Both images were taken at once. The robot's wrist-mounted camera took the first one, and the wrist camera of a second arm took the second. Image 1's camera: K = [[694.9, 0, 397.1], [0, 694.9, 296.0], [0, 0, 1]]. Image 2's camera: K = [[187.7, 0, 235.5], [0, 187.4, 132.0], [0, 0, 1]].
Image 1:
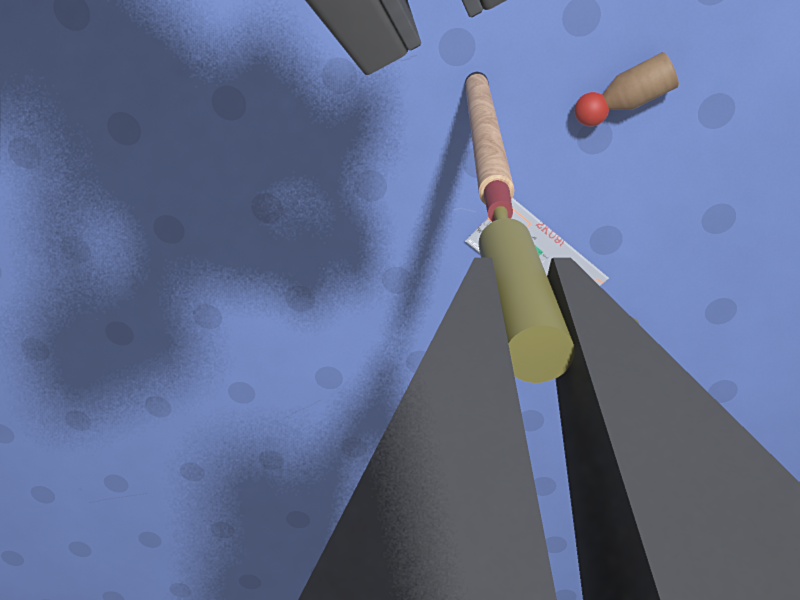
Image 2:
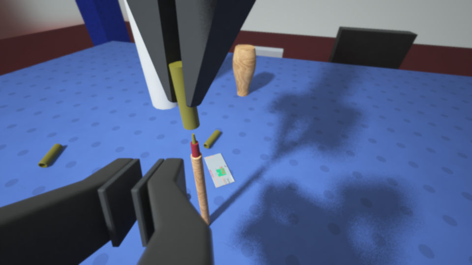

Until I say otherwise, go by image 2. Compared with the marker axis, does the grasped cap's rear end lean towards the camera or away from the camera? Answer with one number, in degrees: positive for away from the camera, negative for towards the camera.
2
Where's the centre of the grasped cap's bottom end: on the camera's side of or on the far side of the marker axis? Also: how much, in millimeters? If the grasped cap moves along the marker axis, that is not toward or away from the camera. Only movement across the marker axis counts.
0.5 mm to the camera's side
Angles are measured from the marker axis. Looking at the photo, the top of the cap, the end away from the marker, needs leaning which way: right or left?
right
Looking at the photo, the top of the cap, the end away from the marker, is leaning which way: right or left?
left
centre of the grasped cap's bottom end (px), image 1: x=504, y=241
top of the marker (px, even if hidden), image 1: x=503, y=227
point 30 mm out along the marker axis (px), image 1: x=516, y=299
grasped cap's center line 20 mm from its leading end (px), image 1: x=519, y=290
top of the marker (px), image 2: x=193, y=134
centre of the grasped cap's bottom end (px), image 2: x=191, y=125
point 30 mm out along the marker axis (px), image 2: x=187, y=94
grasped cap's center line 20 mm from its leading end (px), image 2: x=186, y=98
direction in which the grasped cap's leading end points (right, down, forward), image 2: [0.02, 0.79, 0.61]
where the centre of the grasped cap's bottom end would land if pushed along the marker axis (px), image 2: x=193, y=134
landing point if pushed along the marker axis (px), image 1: x=501, y=226
